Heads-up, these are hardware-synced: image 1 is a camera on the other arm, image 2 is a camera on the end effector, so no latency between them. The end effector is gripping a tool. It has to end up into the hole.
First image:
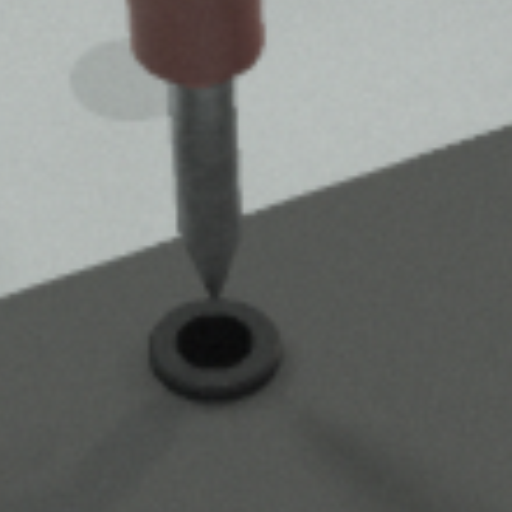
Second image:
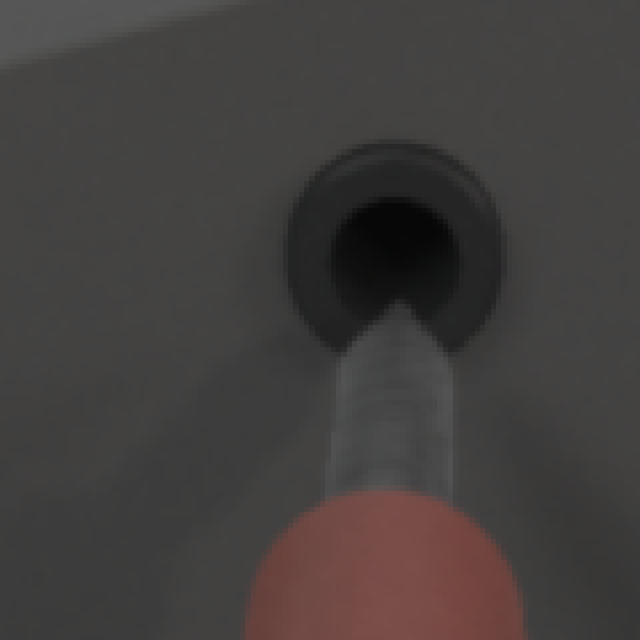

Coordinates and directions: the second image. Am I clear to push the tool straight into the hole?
Yes. It's lined up and straight, so slide it straight in.
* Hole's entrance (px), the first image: (214, 341)
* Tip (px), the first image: (215, 297)
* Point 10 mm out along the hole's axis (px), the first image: (209, 255)
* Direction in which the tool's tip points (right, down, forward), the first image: [-0.05, 0.60, 0.80]
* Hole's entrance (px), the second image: (394, 263)
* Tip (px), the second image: (398, 309)
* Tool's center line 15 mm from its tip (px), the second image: (391, 462)
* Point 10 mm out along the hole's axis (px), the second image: (391, 351)
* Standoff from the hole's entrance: 0.52 cm
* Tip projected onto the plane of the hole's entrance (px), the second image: (399, 264)
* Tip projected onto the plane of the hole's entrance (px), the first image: (217, 342)
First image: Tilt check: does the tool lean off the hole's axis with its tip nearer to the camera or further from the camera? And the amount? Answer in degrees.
0 deg
